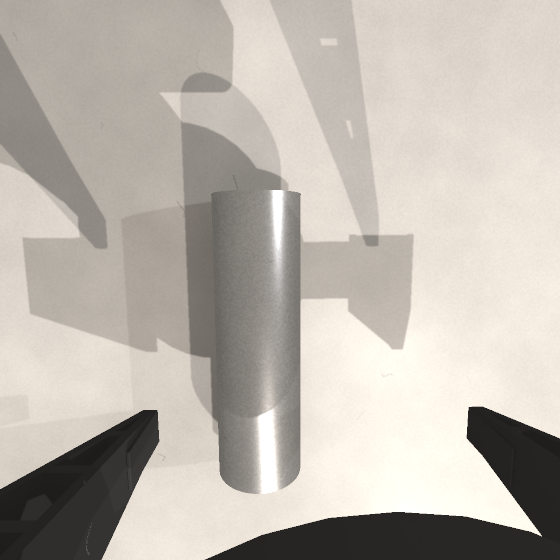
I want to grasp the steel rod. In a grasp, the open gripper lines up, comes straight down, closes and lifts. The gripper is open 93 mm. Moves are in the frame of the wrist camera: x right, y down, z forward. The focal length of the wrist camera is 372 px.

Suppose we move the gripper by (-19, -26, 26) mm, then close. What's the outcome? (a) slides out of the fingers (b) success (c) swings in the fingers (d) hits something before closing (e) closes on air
b
